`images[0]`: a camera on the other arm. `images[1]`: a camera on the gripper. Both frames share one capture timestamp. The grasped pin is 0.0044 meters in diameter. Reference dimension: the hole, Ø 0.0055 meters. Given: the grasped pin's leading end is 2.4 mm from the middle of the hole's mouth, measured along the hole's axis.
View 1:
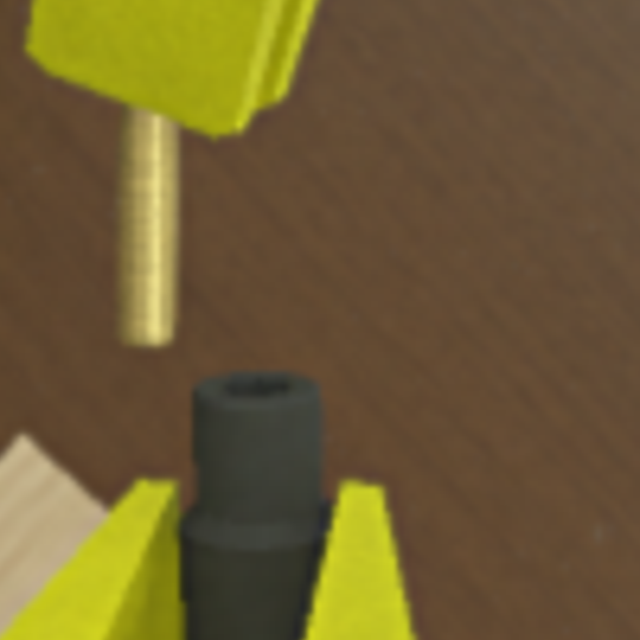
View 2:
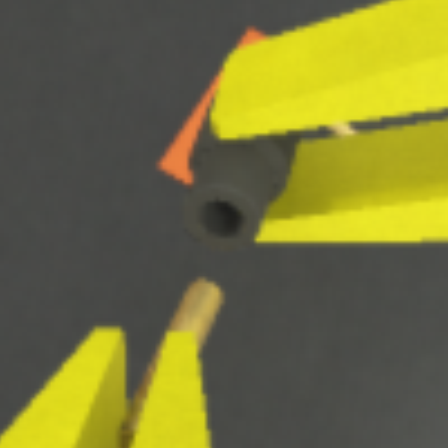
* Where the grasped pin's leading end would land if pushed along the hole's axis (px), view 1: (147, 371)
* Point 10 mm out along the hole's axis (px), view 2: (202, 272)
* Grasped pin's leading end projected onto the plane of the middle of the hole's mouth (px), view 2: (210, 280)
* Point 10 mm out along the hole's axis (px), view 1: (251, 256)
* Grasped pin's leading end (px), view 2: (206, 293)
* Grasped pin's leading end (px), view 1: (146, 341)
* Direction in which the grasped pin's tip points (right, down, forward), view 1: [-0.02, 1.00, 0.03]
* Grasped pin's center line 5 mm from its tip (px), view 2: (194, 318)

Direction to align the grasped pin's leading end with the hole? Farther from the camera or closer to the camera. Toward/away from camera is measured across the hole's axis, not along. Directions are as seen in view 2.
Closer
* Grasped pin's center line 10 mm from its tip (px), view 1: (147, 212)
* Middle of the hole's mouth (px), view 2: (220, 219)
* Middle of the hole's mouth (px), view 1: (255, 386)

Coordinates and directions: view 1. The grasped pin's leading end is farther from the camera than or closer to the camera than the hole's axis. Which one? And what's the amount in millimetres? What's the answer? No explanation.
5.2 mm farther

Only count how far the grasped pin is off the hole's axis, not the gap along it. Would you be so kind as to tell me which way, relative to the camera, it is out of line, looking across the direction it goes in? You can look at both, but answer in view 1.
Away from the camera

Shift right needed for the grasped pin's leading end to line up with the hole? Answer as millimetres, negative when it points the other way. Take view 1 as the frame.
8.2

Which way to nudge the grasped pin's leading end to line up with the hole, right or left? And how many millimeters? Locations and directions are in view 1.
8.2 mm right
